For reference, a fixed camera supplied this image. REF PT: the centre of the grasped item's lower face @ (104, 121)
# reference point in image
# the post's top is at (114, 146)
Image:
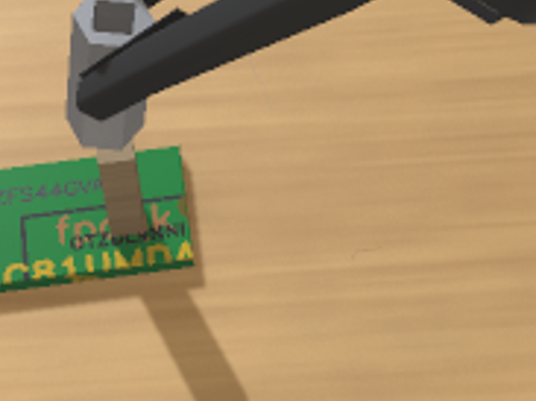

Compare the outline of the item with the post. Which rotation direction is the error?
Clockwise
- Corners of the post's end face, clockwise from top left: (94, 133), (131, 129), (134, 159), (97, 164)
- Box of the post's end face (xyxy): [94, 129, 134, 164]
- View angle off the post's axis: 35°
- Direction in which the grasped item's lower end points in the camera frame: [-0.10, 0.67, 0.73]
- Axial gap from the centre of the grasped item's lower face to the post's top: 11.0 mm
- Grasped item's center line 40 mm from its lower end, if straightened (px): (88, 25)
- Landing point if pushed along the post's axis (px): (109, 146)
